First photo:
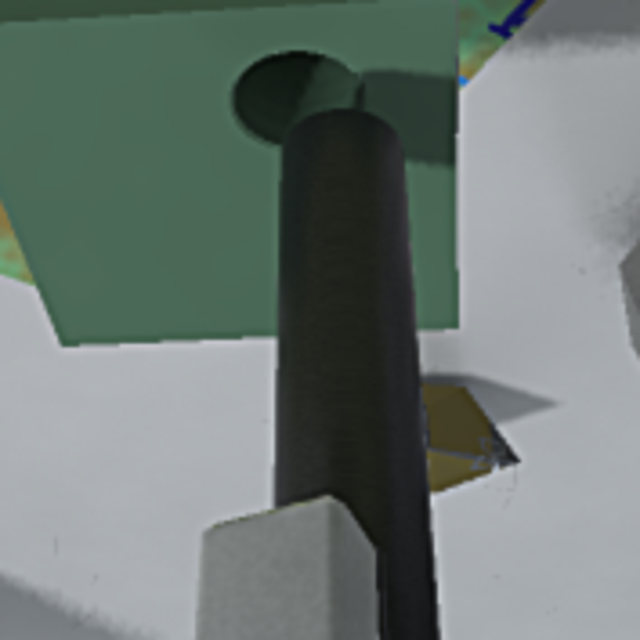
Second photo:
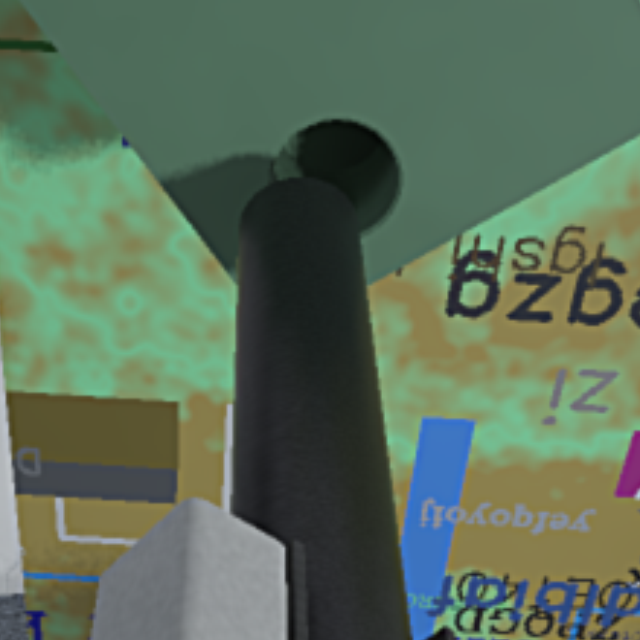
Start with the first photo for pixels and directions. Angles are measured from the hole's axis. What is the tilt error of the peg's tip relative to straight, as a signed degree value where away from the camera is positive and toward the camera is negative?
+6°
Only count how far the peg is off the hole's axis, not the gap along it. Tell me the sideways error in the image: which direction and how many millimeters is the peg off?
Right, 5.3 mm
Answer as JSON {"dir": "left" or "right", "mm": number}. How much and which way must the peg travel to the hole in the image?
{"dir": "left", "mm": 5.3}
